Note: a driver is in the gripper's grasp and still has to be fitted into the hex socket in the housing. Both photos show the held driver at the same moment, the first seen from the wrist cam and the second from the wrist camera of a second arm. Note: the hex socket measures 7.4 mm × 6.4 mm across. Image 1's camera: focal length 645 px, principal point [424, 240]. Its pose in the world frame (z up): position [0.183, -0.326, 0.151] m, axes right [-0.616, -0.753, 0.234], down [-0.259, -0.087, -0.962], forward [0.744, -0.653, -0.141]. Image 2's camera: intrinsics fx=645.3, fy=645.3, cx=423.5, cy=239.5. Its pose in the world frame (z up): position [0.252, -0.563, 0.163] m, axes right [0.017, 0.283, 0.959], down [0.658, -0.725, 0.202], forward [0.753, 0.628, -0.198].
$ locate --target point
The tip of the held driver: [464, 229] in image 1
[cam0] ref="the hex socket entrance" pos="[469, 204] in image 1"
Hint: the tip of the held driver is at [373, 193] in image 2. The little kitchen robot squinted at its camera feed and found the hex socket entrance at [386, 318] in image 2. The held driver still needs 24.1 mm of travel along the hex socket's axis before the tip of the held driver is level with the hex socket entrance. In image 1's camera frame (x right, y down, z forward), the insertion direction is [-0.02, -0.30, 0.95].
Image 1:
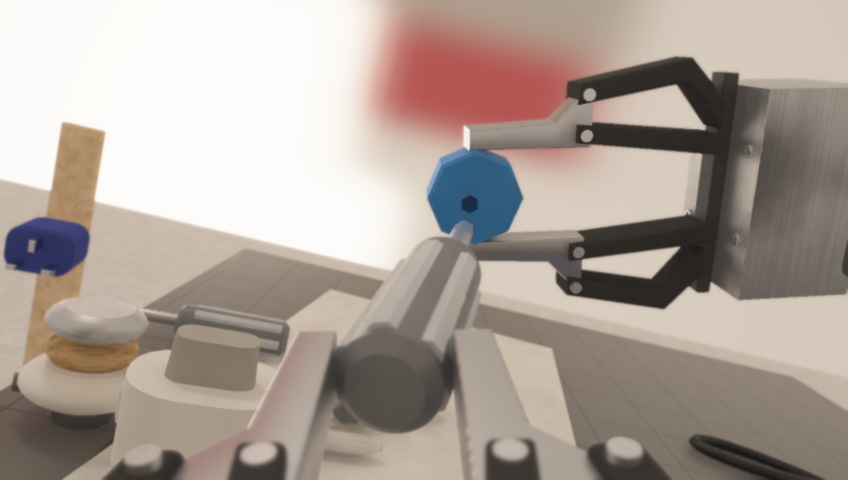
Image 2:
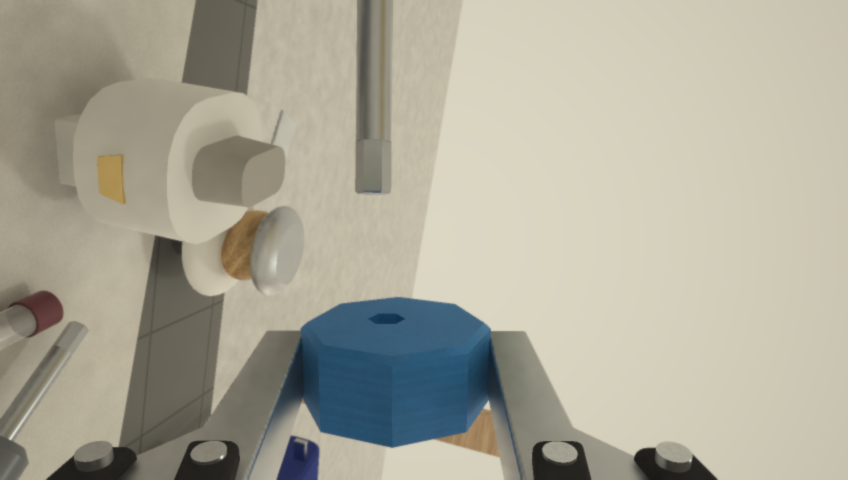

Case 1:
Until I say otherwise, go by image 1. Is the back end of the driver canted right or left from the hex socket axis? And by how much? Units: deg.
left, 12°
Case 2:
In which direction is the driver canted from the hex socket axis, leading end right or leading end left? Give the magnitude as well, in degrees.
right, 12°
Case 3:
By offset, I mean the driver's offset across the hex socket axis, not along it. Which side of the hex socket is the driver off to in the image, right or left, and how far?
Left, 4.4 mm
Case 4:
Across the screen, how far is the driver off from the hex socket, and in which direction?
4.4 mm to the left
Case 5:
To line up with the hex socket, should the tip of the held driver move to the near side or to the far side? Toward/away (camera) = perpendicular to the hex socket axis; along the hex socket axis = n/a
near side
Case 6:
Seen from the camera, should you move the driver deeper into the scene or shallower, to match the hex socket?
Shallower
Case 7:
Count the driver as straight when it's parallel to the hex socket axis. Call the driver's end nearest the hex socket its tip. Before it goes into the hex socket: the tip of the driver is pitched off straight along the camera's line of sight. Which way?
Away from the lens
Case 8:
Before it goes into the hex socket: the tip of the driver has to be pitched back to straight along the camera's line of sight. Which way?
Toward the lens
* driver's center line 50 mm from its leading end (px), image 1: [439, 280]
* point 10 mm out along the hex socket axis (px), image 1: [472, 211]
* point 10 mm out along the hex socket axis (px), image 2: [386, 269]
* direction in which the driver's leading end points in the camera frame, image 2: [-0.01, 1.00, -0.01]
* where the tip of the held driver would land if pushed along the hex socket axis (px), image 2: [374, 312]
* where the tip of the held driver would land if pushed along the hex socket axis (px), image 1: [459, 211]
